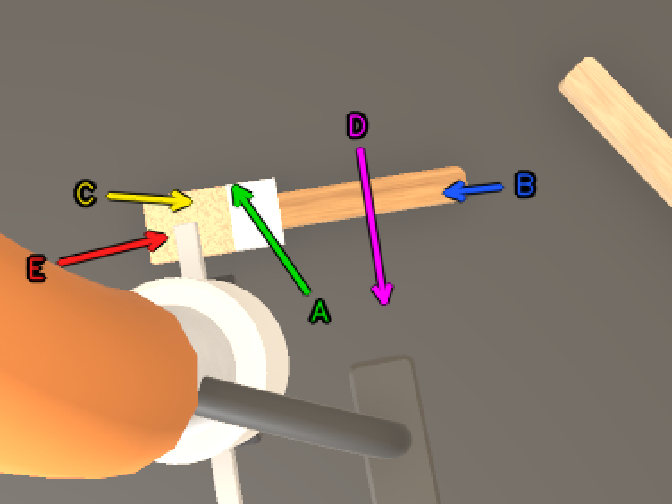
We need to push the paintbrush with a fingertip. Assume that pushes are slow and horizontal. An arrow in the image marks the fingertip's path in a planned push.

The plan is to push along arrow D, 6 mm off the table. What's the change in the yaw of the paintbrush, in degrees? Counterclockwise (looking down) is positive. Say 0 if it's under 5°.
-45
